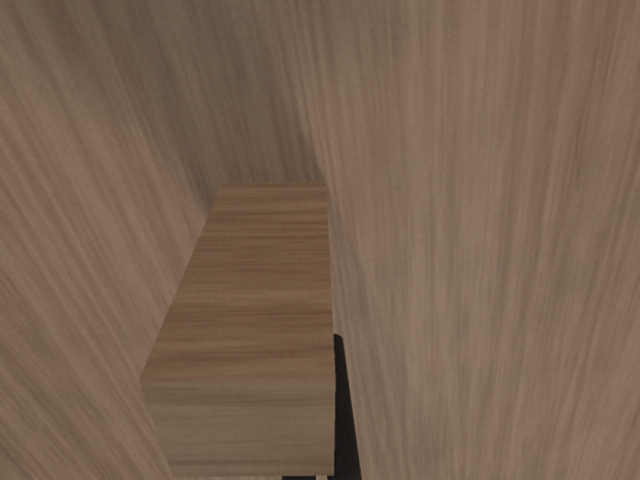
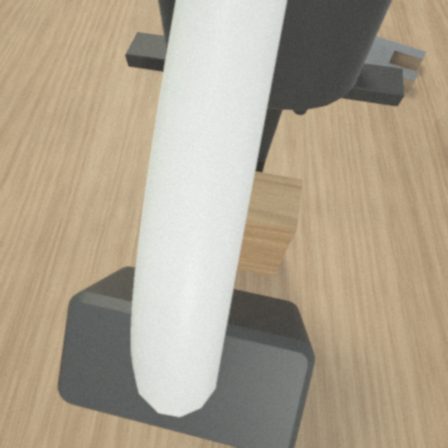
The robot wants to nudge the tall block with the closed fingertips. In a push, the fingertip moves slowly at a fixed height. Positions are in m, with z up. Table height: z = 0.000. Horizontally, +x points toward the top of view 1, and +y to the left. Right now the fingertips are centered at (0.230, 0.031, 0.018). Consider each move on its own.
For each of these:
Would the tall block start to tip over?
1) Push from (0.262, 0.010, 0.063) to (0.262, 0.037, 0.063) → Yes
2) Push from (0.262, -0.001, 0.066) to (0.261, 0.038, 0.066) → Yes
